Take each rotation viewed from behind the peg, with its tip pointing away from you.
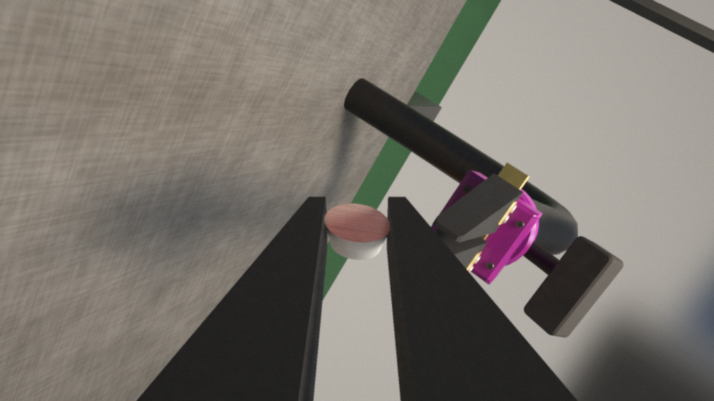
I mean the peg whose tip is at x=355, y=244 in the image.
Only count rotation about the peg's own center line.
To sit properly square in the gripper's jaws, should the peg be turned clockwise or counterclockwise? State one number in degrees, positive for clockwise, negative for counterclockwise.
-9.2

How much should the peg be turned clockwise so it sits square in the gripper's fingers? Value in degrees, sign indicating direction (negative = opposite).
-9.2
